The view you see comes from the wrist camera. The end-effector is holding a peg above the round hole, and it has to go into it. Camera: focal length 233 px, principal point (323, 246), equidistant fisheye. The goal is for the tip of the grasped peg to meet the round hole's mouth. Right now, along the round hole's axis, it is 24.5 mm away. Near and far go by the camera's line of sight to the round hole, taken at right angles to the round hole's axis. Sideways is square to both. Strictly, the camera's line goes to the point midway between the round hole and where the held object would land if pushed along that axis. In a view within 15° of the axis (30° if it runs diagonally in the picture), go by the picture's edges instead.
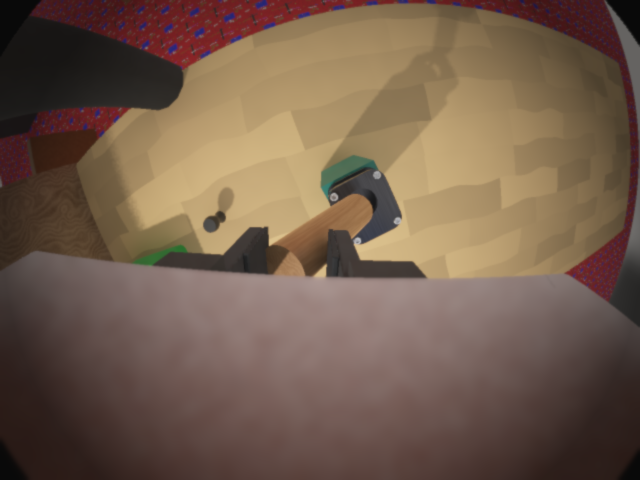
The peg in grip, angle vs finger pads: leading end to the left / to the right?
Right

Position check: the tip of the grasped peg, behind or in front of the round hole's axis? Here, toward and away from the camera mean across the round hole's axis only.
In front

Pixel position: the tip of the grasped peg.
(356, 210)

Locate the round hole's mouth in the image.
(362, 203)

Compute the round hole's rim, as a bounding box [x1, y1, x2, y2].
[347, 188, 377, 217]

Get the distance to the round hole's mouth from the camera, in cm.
17.3 cm

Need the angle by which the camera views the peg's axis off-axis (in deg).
30 deg

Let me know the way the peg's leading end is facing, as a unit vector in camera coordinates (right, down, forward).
[0.50, -0.43, 0.75]

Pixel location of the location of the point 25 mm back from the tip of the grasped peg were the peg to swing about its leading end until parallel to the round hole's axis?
(363, 222)

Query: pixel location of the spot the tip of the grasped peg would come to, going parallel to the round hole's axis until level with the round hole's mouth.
(352, 201)
